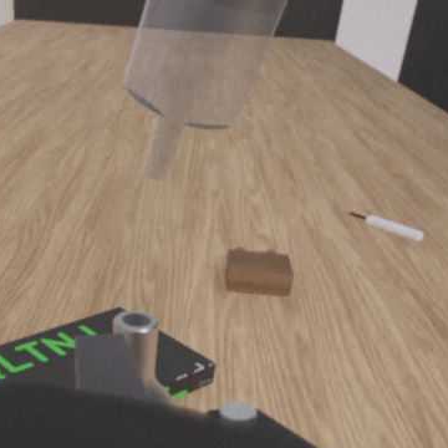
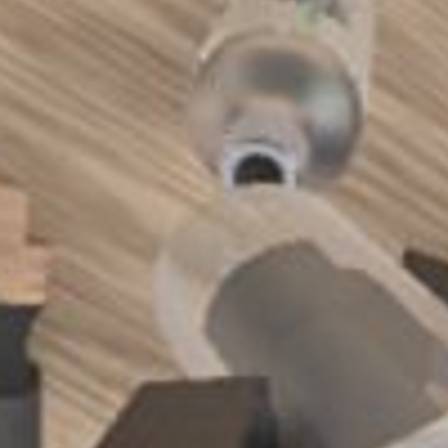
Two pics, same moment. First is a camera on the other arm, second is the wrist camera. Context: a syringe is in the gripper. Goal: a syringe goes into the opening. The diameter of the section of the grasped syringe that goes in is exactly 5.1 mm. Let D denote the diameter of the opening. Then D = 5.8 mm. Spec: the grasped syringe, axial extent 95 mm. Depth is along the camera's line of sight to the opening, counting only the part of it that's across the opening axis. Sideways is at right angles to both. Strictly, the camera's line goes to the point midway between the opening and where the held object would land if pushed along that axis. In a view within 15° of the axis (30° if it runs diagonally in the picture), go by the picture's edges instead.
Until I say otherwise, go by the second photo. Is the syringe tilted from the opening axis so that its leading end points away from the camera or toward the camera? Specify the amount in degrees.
Away, 10.9°

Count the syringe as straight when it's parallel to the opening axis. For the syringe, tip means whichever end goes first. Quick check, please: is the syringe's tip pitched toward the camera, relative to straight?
No

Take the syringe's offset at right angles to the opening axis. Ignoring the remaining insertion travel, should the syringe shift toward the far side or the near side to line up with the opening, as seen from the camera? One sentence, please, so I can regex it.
It should shift toward the far side.

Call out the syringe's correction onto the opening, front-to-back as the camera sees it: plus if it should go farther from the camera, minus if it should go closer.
+1.6 mm

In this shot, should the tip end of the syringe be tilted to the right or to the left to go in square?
It should be tilted to the right.
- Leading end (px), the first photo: [154, 173]
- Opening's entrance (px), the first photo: [136, 319]
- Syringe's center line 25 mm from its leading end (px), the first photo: [206, 26]
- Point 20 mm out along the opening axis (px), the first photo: [143, 221]
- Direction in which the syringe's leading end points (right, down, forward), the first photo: [-0.28, 0.68, 0.67]
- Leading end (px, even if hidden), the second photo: [232, 251]
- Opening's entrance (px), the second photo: [258, 177]
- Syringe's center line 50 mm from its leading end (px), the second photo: [373, 416]
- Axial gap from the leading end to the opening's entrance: 28.3 mm
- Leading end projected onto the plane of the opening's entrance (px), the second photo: [257, 163]
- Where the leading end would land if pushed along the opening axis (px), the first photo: [143, 318]

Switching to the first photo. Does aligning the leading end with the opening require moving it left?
Yes

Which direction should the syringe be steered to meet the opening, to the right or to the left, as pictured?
It should be steered to the left.
